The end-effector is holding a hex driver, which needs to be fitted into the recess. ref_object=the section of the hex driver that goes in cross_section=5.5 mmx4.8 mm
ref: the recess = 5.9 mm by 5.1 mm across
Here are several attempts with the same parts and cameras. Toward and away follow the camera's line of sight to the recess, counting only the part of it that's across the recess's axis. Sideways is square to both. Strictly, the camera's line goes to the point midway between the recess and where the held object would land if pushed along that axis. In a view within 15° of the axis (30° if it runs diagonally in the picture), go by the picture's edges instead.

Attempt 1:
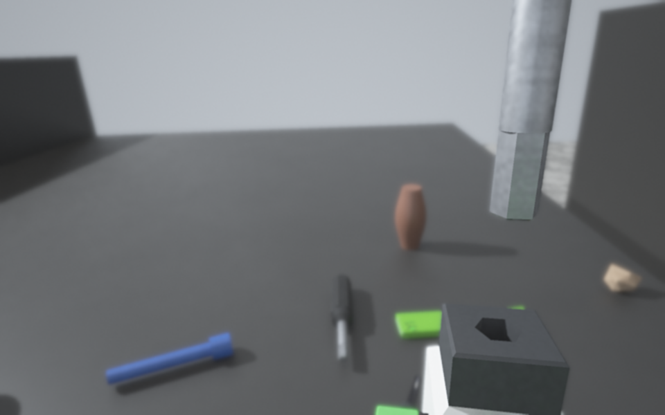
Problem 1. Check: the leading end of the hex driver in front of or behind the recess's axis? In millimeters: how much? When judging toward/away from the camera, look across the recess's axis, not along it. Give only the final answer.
0.0 mm

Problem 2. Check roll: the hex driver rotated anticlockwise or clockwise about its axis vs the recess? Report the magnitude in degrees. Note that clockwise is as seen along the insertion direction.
0.0°

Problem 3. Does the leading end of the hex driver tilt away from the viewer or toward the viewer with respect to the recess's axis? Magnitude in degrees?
0.0°

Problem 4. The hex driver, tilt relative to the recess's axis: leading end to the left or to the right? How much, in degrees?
0.0°

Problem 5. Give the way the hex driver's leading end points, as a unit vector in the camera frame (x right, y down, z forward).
[0.01, 0.95, 0.30]

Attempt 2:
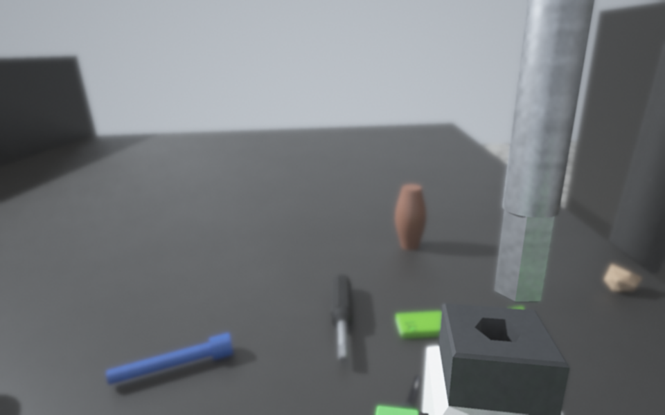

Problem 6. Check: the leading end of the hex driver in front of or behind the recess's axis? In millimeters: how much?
4.4 mm in front

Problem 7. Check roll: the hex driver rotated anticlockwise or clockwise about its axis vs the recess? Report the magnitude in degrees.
8.3° anticlockwise

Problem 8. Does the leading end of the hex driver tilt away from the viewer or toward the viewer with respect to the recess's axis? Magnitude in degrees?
0.0°

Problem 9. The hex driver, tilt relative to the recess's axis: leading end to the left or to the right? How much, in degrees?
0.0°

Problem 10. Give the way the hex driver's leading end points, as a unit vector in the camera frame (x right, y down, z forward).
[0.01, 0.95, 0.30]

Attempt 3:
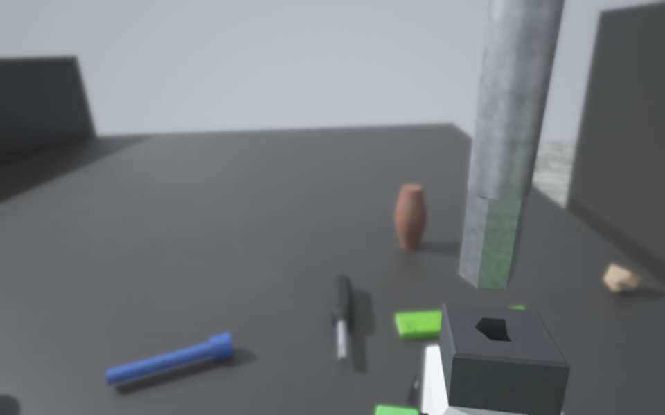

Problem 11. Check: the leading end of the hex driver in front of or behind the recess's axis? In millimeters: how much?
9.2 mm in front

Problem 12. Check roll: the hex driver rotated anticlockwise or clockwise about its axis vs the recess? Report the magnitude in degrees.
1.7° anticlockwise

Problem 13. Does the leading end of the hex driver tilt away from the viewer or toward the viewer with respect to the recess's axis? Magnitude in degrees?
6.9° away

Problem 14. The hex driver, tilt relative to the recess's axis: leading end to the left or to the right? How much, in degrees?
1.5° left

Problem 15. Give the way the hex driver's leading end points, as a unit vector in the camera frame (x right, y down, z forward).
[0.04, 0.91, 0.41]

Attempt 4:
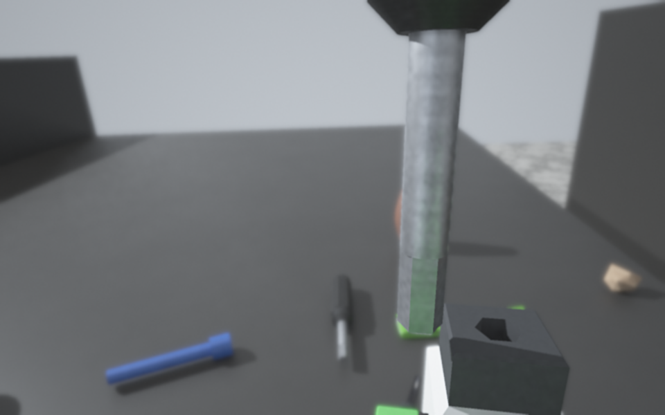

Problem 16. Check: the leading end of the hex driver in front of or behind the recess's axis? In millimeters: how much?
6.0 mm in front

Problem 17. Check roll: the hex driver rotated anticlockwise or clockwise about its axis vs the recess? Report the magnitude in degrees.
0.3° anticlockwise

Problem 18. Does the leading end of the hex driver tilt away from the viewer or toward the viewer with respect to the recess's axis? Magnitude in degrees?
0.2° away

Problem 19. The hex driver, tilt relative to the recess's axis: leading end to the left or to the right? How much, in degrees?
0.1° right

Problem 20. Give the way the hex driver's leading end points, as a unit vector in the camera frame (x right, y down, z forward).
[0.01, 0.95, 0.30]

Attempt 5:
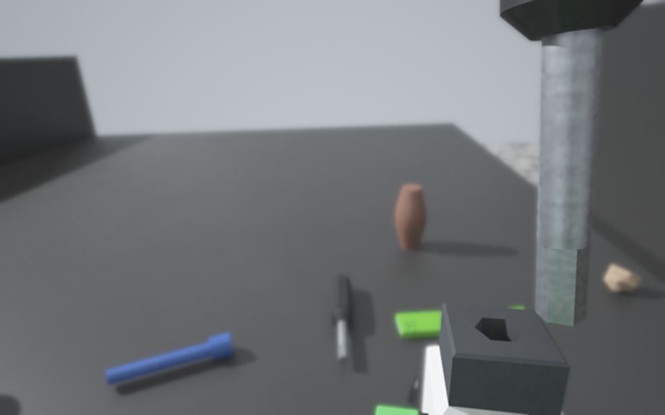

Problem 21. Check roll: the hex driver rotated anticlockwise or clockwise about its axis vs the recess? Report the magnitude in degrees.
19.3° clockwise

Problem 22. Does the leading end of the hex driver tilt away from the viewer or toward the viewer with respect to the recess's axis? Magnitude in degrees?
0.6° toward

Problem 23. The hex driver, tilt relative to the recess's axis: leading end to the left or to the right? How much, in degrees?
6.1° right

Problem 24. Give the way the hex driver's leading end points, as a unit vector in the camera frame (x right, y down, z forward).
[0.10, 0.97, 0.24]

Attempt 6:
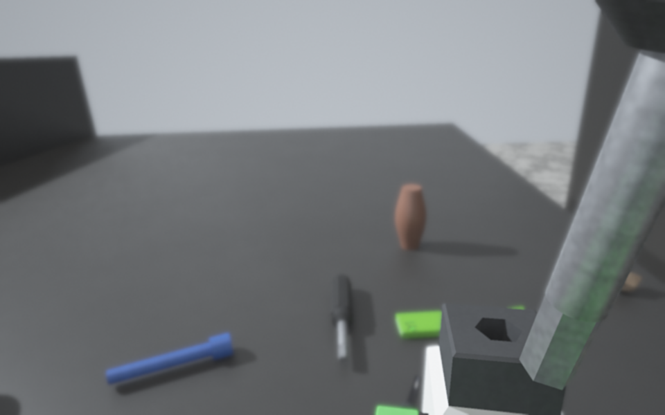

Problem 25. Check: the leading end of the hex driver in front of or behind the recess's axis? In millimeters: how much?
6.8 mm in front

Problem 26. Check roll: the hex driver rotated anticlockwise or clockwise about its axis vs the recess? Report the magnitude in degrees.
12.6° clockwise

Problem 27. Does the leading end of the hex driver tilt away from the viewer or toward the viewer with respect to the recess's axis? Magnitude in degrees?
9.9° away

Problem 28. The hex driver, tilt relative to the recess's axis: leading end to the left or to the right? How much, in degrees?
8.3° left

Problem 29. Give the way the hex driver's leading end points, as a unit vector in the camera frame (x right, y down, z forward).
[-0.03, 0.87, 0.50]

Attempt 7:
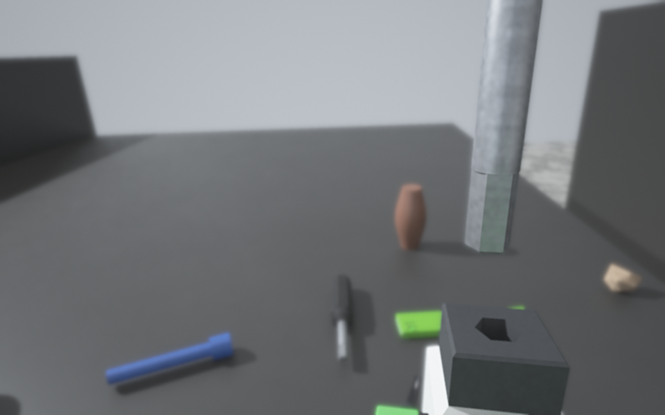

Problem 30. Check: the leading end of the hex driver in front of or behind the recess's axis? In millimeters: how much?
0.9 mm behind

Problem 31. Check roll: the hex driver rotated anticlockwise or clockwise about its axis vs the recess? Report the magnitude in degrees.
0.0°

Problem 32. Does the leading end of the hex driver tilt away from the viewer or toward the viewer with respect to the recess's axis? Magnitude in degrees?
0.0°

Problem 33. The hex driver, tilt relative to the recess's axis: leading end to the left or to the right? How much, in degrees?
0.0°

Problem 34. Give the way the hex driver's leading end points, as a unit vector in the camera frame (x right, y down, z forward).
[0.01, 0.95, 0.30]

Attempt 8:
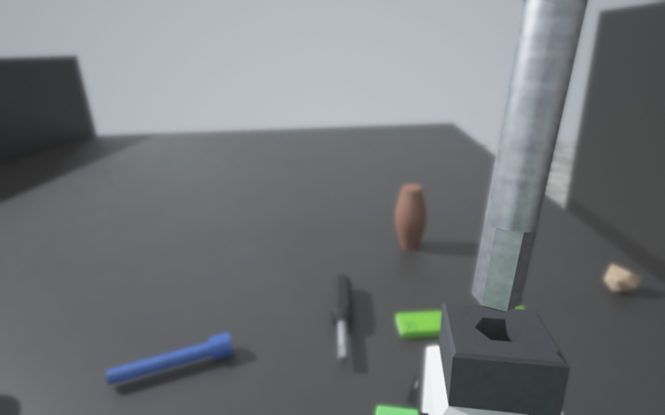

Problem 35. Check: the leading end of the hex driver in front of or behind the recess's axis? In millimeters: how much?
3.3 mm in front

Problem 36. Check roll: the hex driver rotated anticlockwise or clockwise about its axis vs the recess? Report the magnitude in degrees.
16.3° clockwise

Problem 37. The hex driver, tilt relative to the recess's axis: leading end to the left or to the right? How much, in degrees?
3.4° left

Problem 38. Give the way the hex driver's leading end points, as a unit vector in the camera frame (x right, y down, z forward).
[-0.05, 0.95, 0.31]
